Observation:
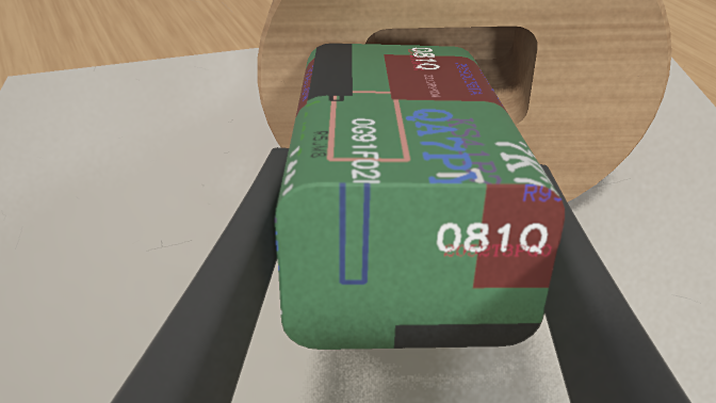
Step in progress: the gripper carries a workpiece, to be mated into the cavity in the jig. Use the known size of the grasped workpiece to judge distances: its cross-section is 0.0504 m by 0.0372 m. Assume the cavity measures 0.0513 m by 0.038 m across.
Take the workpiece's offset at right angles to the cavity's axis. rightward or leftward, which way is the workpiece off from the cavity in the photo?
leftward
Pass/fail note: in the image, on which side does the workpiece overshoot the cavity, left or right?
Left
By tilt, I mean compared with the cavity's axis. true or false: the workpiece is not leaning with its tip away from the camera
false
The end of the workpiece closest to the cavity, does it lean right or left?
It leans left.
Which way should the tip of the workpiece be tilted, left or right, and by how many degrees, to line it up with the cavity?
Right, 6 degrees
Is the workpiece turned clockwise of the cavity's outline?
Yes.
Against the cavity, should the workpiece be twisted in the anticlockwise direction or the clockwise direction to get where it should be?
anticlockwise
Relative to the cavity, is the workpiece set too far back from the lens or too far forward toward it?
Too far back from the lens, 3 mm.
